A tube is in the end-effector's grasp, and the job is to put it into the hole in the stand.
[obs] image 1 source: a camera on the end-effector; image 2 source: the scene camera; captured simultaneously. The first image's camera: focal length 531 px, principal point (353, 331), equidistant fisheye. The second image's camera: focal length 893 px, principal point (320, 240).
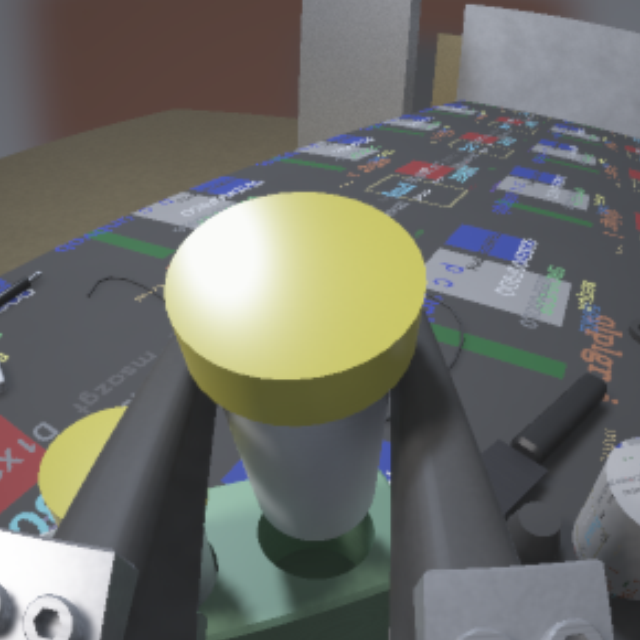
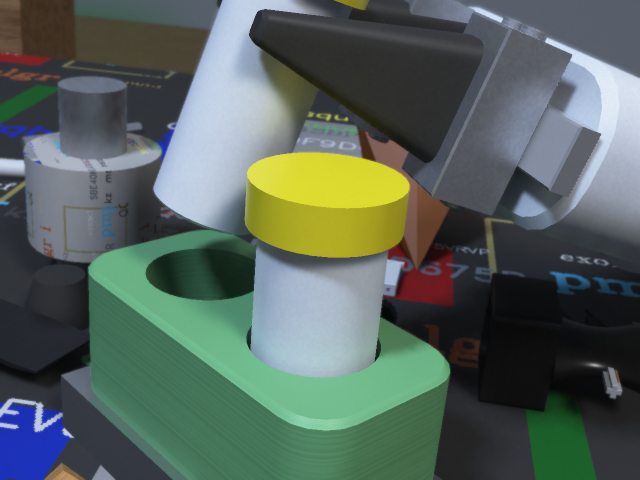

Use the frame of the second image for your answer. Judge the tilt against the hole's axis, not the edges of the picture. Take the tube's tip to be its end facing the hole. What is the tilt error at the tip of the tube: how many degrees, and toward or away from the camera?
2° toward the camera
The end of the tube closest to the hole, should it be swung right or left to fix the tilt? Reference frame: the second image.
It should be swung right.
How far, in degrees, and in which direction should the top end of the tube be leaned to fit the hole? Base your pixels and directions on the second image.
18° to the left
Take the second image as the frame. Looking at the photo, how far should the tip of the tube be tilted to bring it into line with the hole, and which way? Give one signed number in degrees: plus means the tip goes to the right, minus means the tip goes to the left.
18°
